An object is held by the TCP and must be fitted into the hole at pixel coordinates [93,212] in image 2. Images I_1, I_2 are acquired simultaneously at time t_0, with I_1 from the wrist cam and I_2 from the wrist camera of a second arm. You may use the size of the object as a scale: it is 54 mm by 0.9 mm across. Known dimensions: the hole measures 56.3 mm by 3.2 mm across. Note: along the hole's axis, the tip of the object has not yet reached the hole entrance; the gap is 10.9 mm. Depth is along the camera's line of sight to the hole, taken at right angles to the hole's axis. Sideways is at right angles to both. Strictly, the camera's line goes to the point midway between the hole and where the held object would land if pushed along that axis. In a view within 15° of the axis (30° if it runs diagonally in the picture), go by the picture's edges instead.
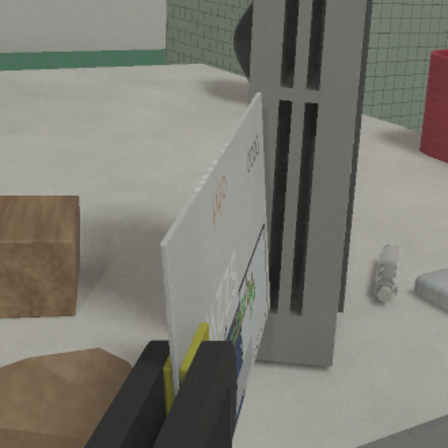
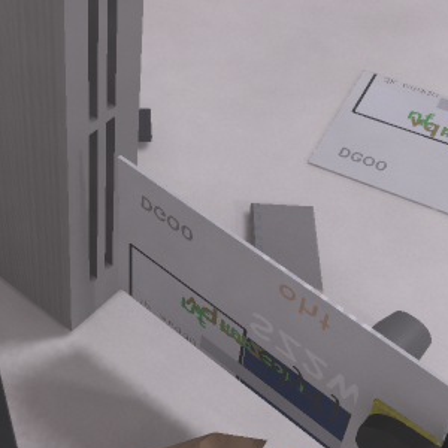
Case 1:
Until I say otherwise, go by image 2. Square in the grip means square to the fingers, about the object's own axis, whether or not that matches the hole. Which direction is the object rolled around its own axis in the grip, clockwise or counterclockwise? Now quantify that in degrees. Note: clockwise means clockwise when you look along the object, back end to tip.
0°
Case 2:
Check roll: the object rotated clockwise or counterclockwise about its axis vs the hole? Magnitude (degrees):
Counterclockwise, 5°
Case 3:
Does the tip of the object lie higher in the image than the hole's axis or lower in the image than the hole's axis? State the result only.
Higher
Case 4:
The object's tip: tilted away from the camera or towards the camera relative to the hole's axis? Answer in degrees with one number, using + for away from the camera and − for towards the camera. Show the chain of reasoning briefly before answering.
If it were straight, the object would be seen about 64° from end-on
It's seen about 67° from end-on
Its back end leans 67 - 64 = 3° away from the camera, so its tip points towards the camera
So: -3
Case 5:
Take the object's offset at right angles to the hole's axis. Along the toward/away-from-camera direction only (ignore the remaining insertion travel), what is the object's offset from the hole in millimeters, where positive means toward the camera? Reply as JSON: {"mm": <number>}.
{"mm": 5.6}
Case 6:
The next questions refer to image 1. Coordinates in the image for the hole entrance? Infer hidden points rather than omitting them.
[278, 211]
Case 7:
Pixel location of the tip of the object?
[264, 204]
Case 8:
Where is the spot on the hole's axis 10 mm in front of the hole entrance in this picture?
[273, 224]
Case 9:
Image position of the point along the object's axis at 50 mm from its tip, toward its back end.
[225, 302]
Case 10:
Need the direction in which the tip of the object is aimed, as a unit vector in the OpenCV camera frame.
[0.04, -0.35, 0.94]
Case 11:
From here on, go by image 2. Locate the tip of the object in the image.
[119, 225]
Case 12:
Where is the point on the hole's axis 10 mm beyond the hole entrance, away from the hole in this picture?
[122, 232]
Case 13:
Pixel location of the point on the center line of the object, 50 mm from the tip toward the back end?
[287, 349]
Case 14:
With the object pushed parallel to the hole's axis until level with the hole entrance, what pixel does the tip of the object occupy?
[86, 203]
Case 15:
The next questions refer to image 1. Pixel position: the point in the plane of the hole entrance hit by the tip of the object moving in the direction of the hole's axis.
[269, 190]
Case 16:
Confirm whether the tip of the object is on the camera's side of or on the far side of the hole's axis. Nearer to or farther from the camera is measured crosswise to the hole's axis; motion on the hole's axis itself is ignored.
Camera's side
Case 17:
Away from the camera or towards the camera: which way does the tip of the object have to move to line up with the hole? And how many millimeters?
Away, 4.2 mm
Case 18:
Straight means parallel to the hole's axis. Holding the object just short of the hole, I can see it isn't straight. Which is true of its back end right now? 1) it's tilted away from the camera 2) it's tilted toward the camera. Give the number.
1
